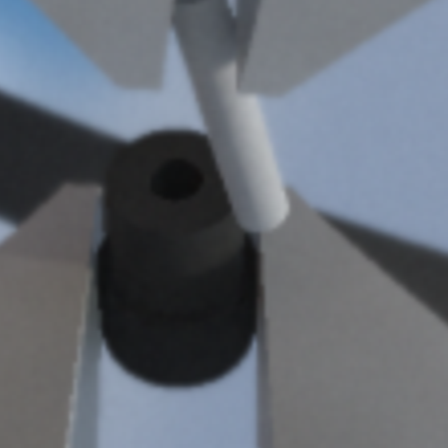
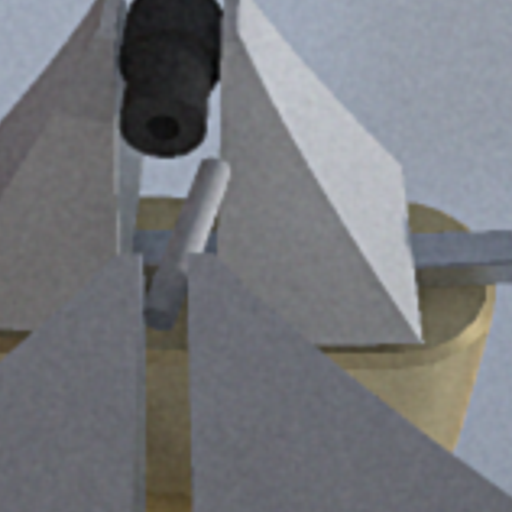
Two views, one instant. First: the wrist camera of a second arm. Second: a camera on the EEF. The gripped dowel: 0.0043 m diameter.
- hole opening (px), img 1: [175, 179]
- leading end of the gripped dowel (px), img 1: [261, 211]
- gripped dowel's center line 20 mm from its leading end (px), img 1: [210, 48]
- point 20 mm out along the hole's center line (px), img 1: [171, 16]
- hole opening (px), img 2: [162, 128]
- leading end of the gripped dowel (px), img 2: [215, 168]
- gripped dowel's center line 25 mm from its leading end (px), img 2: [161, 308]
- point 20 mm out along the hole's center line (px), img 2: [148, 239]
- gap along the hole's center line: 2.3 mm
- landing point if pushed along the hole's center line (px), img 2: [215, 157]
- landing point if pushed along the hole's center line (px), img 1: [260, 227]
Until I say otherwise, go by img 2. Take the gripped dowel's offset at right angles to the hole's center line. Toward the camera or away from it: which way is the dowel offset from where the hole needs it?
Away
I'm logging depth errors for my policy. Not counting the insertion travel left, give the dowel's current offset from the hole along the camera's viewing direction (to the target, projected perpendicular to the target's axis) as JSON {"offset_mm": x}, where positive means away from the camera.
{"offset_mm": 4.7}
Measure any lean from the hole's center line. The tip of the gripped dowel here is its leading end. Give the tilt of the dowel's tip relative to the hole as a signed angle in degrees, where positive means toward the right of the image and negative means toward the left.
+11.9°
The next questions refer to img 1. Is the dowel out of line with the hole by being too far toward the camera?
Yes
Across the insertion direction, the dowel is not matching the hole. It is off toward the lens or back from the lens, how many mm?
Toward the lens, 5.1 mm.
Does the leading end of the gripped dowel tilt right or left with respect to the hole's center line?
right
